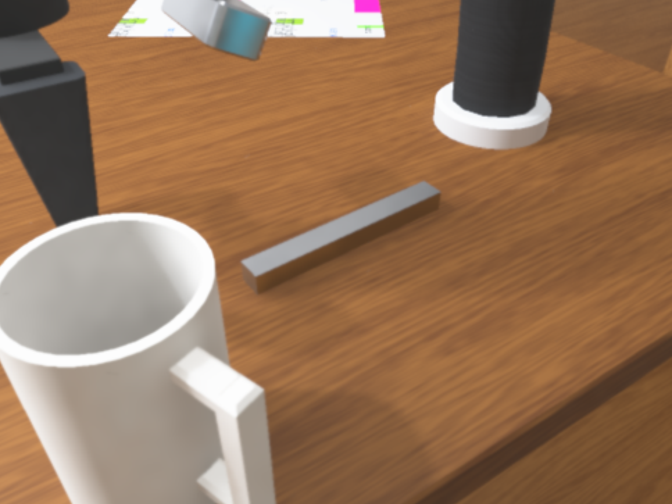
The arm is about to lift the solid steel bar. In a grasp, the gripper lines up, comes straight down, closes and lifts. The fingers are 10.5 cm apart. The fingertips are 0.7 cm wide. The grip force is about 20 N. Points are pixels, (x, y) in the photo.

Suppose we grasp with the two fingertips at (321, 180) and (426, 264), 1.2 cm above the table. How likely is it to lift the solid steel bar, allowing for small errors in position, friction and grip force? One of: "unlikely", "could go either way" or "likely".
could go either way
